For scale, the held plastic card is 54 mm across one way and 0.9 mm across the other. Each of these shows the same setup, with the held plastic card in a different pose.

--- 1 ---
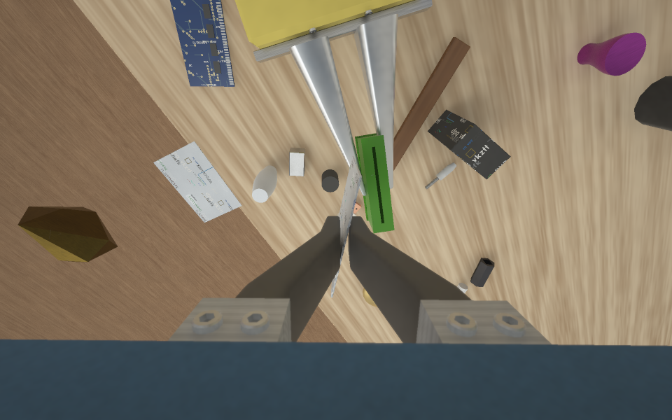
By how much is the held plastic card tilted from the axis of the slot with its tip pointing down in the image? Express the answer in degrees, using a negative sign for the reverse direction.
-1

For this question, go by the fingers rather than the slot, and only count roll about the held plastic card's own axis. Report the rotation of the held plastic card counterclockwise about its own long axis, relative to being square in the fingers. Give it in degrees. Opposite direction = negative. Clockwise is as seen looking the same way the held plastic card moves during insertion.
-11

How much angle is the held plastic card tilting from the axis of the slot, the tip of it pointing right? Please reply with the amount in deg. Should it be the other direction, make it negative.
1

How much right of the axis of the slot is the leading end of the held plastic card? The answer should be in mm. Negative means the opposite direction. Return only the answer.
-24

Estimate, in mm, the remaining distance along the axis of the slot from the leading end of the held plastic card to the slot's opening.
Unclear from nearly end-on: roughly 0 to 12 mm. A side view would settle it.

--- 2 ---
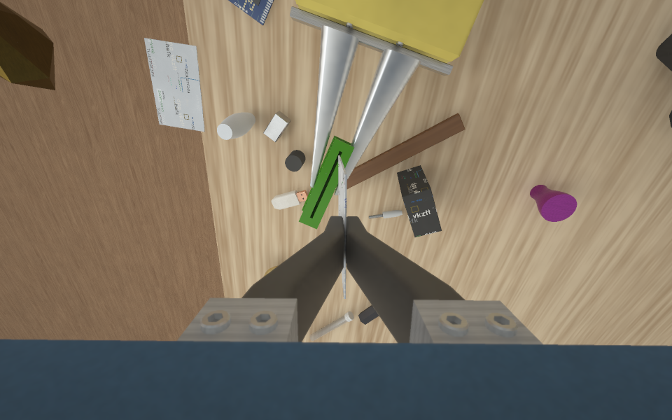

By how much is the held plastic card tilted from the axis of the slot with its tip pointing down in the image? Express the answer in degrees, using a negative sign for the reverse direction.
-1

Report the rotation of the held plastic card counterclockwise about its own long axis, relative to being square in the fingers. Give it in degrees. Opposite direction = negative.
1

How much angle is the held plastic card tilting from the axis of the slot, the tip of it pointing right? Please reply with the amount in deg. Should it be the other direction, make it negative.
-1

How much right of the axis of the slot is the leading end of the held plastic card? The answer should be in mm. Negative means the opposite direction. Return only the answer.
10

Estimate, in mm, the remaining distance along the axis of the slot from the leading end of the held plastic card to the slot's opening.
Unclear from nearly end-on: roughly 2 to 24 mm. A side view would settle it.

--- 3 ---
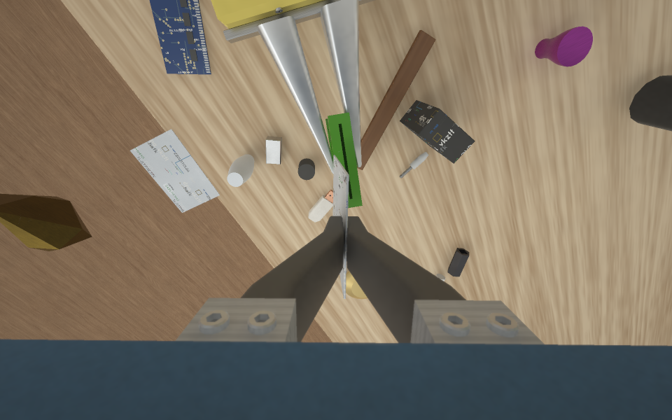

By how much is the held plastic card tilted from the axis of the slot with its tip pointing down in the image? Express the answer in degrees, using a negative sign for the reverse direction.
-3

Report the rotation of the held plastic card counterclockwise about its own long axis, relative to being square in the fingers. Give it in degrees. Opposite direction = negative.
0

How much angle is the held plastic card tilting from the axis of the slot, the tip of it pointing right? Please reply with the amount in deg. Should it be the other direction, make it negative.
-2

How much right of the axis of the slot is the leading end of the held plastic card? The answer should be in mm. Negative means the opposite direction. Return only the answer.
-9

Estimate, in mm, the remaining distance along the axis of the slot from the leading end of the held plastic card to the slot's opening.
Unclear from nearly end-on: roughly 2 to 24 mm. A side view would settle it.

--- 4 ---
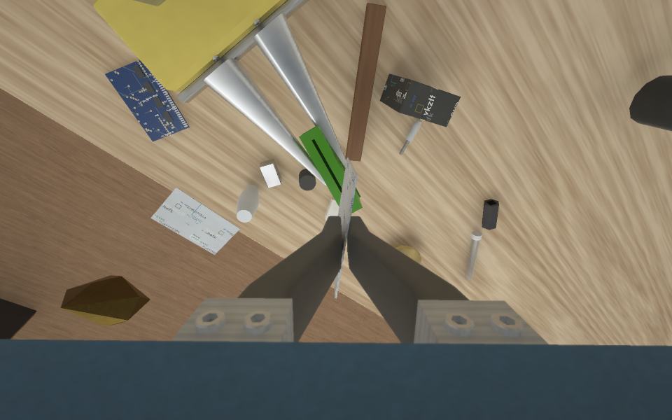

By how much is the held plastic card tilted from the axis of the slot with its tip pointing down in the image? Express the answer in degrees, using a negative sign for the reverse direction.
2

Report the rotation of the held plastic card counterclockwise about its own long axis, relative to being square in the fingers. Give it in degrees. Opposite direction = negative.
-8

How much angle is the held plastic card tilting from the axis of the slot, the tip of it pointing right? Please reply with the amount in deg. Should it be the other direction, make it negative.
0

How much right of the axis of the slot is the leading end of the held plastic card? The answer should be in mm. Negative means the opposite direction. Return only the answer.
7

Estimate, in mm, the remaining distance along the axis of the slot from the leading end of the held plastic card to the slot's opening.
Unclear from nearly end-on: roughly 2 to 24 mm. A side view would settle it.

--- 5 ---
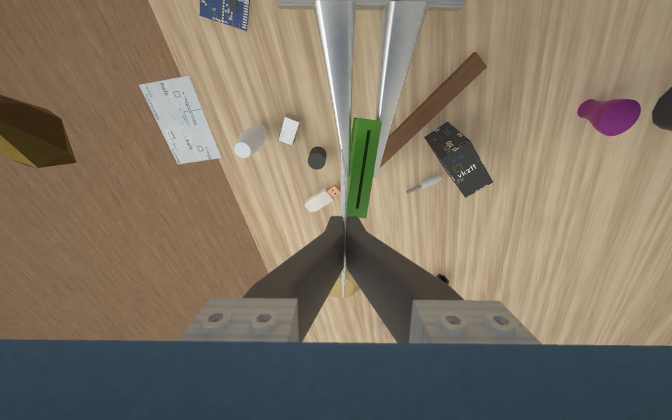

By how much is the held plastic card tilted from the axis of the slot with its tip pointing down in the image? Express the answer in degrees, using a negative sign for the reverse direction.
-3

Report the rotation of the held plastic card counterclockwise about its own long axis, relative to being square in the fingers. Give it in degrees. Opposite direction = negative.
0

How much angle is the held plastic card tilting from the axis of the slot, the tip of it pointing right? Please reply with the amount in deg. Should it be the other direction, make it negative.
0

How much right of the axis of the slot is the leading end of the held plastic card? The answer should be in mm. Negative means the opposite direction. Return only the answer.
-15

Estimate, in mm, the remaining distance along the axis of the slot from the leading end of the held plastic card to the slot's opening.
Unclear from nearly end-on: roughly 0 to 13 mm. A side view would settle it.

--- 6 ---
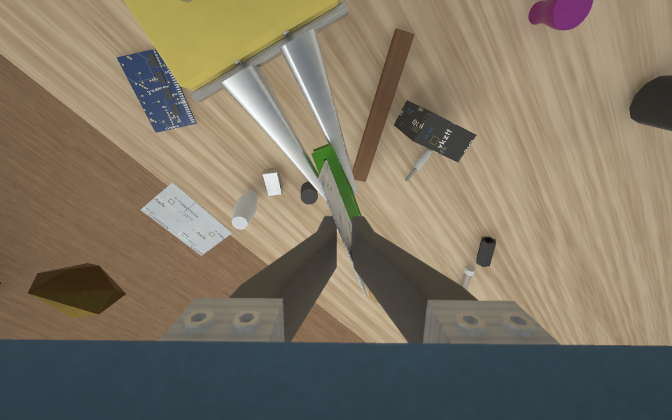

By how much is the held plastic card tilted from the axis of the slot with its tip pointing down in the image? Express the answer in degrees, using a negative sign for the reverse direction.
0

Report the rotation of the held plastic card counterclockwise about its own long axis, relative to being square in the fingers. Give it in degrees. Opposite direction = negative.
22

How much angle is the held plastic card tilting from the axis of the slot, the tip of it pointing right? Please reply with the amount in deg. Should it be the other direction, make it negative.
0

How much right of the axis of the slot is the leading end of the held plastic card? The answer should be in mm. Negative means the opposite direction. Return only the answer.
1

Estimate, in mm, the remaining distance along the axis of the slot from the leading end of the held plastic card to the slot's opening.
Unclear from nearly end-on: roughly 0 to 11 mm. A side view would settle it.

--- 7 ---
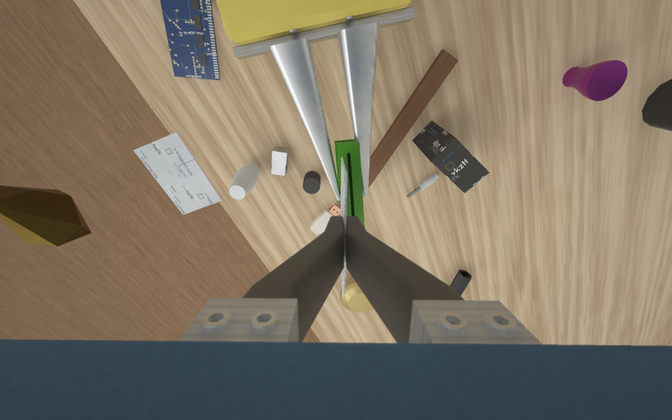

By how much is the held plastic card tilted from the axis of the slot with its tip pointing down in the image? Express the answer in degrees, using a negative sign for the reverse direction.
0

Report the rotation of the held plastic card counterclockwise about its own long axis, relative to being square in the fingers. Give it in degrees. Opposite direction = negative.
0

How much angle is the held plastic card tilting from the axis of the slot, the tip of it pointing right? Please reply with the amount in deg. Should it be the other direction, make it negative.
0

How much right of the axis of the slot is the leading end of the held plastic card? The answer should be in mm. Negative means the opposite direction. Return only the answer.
-7

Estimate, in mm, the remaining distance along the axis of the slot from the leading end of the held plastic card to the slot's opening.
Unclear from nearly end-on: roughly 0 to 10 mm. A side view would settle it.

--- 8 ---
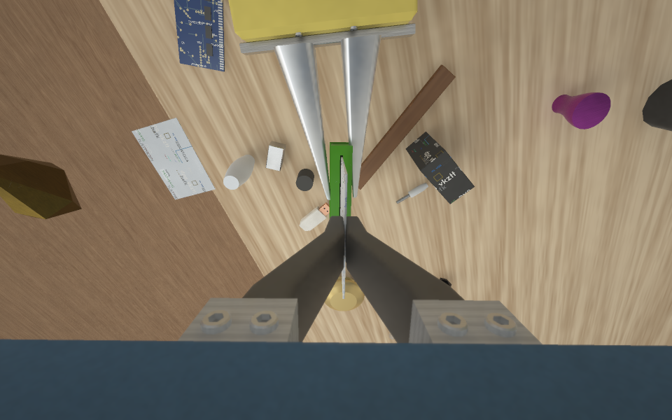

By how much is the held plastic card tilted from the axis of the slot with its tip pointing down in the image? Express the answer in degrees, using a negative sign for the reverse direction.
0

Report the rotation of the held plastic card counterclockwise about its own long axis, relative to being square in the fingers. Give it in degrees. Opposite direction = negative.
0

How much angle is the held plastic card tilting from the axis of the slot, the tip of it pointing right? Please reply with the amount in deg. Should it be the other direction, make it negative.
0

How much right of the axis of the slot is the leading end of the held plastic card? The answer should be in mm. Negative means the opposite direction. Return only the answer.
0

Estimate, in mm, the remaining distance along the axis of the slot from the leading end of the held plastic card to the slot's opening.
Unclear from nearly end-on: roughly 0 to 18 mm. A side view would settle it.
